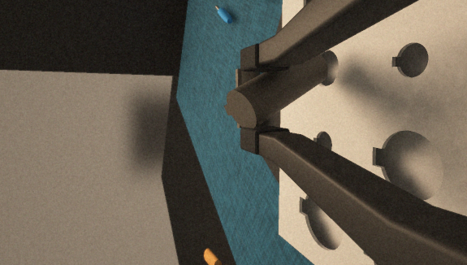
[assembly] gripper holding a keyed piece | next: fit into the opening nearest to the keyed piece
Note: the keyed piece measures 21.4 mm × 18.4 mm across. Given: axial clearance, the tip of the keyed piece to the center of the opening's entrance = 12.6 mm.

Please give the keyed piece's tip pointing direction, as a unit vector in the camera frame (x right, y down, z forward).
[0.70, -0.43, 0.57]
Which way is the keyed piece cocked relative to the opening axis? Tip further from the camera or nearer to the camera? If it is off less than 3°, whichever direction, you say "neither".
Further
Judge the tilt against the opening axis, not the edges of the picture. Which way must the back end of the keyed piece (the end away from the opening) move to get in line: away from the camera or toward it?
Away from the camera
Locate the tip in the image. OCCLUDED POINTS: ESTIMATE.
(312, 66)
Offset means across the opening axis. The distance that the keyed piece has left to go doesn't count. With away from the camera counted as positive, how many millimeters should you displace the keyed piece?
5.1 mm
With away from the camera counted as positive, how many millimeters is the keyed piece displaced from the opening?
-5.1 mm
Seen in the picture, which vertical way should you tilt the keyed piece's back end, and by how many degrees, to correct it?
Up, 24°
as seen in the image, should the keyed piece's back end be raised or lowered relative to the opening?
it should be raised.
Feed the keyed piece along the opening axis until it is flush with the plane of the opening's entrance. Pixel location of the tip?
(331, 67)
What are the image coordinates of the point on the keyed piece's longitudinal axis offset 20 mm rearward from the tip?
(287, 82)
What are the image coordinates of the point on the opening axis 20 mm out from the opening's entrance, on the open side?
(294, 66)
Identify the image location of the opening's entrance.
(325, 68)
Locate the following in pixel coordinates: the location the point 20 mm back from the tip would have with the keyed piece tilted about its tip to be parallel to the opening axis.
(279, 64)
